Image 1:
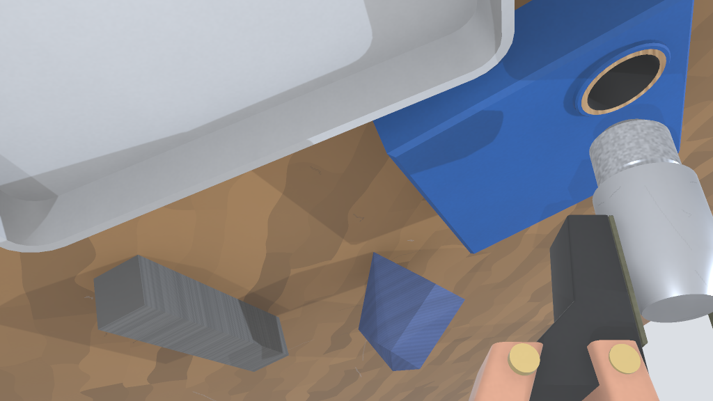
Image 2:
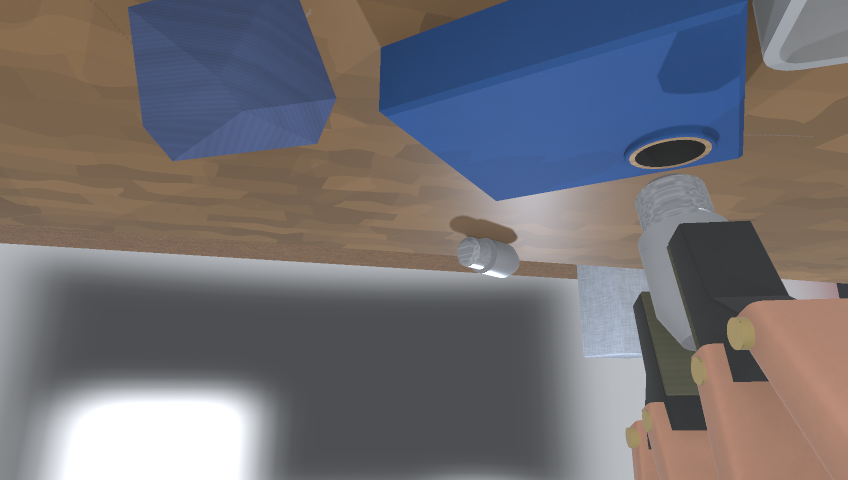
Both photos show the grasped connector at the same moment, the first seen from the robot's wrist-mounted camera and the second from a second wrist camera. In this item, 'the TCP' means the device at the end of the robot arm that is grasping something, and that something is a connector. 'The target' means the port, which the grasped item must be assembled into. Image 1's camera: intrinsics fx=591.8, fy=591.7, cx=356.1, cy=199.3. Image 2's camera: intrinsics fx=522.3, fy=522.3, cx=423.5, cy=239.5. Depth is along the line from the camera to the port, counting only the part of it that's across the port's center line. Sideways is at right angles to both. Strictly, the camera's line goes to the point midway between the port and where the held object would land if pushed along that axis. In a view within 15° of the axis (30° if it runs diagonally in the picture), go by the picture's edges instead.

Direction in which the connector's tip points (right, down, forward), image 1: [0.01, -0.83, 0.55]

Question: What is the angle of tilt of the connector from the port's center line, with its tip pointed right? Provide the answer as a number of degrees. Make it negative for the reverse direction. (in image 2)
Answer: -8

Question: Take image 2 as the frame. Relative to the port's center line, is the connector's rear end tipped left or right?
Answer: Right
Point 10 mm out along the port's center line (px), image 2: [674, 191]
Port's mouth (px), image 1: [623, 83]
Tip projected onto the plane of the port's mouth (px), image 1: [599, 99]

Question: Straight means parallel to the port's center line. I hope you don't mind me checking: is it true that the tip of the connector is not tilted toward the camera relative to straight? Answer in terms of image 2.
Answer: Yes

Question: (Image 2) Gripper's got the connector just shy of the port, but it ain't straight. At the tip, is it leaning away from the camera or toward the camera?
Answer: Away
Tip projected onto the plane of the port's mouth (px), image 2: [661, 146]
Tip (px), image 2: [667, 188]
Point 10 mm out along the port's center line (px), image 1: [649, 117]
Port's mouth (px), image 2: [669, 154]

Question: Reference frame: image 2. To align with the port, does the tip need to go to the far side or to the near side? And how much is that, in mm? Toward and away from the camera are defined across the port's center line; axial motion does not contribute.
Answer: Far side, 5 mm

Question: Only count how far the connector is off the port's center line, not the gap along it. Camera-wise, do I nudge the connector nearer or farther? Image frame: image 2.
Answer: farther
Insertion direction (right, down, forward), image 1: [-0.30, -0.80, 0.51]
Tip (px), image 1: [626, 136]
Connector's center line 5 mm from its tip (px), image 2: [672, 205]

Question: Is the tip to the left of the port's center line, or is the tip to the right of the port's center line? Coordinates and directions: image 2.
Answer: Left

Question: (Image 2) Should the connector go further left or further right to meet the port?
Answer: right
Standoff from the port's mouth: 11 mm
